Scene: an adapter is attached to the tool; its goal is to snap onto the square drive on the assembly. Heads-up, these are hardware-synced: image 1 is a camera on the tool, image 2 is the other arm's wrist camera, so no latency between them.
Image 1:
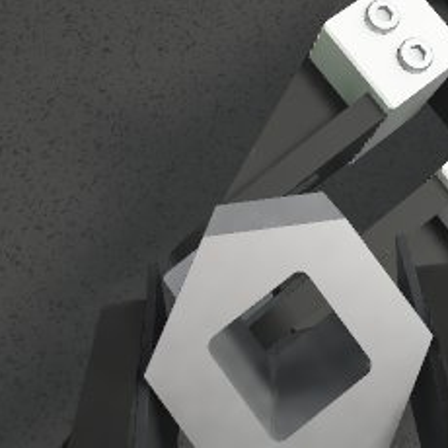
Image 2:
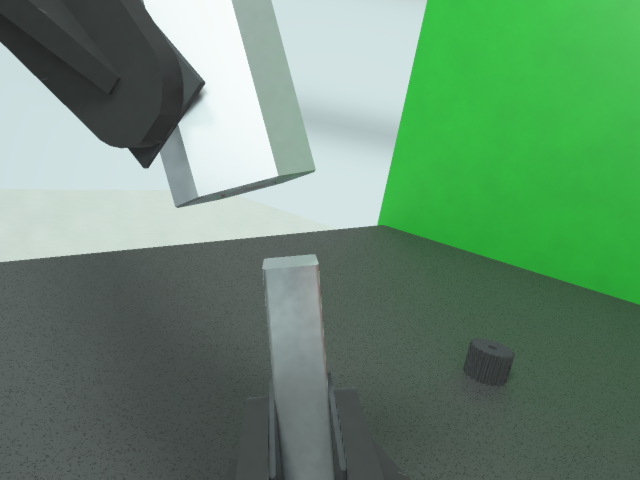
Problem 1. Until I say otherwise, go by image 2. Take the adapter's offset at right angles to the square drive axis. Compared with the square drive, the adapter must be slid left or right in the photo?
Right
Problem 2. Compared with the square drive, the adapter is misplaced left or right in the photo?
Left
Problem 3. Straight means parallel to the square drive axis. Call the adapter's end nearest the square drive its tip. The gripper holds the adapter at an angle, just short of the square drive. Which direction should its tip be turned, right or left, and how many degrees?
Left, 10 degrees
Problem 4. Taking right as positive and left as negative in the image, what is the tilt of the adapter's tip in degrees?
10°
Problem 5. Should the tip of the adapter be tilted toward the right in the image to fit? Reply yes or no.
no
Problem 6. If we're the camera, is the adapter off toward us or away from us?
toward us
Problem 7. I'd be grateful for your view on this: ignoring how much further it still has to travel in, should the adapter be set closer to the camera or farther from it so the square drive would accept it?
farther
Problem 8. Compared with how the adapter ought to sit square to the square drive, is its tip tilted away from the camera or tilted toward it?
Toward it
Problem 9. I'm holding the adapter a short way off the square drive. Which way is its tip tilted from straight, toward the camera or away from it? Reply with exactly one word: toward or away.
toward
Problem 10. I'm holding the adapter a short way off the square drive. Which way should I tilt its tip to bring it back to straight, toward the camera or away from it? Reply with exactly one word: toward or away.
away
